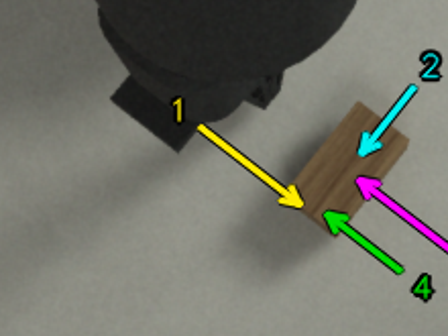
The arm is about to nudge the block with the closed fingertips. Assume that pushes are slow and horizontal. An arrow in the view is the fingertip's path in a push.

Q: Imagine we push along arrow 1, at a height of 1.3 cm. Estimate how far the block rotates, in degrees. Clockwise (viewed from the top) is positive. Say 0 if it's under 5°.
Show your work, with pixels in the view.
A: The push goes from (200, 127) to (299, 204).
In the view, it goes mostly right.
The center of mass is at (346, 170).
The push's line passes below the center of mass.
Pushing right, below the center of mass, turns it counterclockwise.
Answer: -17
